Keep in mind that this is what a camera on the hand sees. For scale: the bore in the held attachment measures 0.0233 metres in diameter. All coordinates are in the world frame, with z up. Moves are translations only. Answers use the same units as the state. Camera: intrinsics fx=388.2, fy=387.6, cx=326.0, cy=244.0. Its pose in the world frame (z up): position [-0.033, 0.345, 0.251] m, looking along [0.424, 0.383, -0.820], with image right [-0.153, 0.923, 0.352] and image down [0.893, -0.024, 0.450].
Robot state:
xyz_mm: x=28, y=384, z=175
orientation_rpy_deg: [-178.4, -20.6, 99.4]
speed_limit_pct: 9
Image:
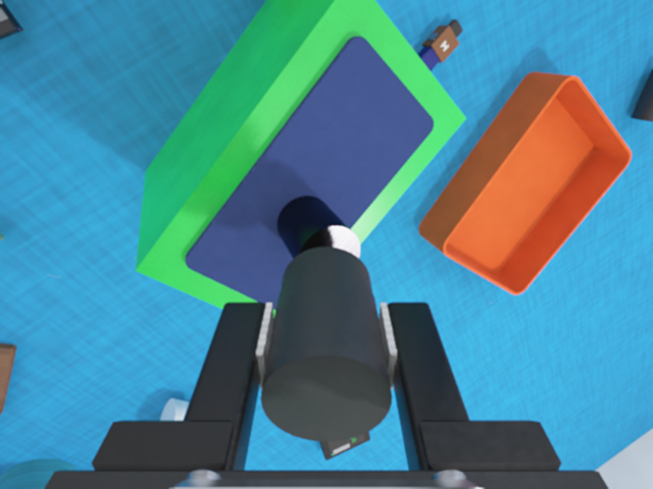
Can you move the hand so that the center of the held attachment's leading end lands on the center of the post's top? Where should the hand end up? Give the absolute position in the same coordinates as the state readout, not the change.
x=24, y=388, z=166
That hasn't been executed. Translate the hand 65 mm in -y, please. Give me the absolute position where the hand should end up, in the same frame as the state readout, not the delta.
x=28, y=319, z=175
